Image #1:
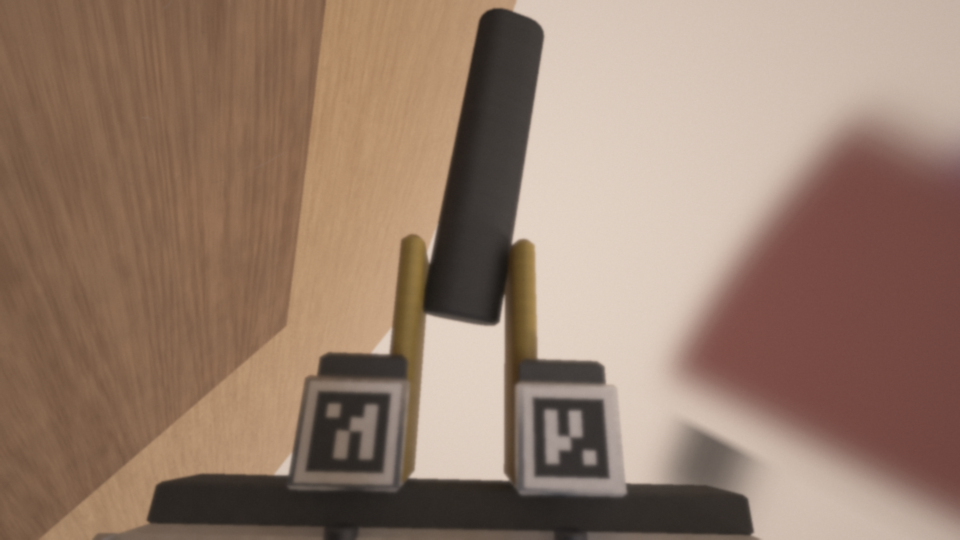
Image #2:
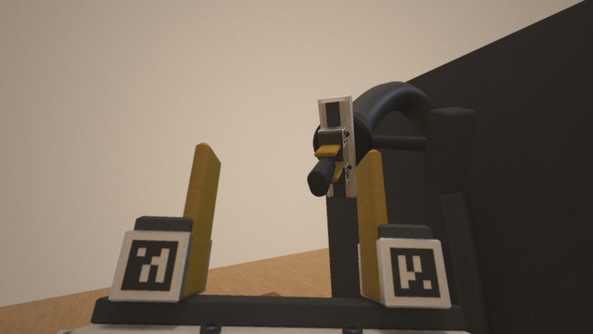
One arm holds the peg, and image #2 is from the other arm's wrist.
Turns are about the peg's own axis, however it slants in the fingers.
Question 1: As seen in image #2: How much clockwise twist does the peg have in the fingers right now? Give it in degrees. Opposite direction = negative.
-13

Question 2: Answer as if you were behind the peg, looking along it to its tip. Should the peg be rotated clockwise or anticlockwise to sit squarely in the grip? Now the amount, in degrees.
anticlockwise, 13°

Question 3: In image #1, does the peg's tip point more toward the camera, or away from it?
away
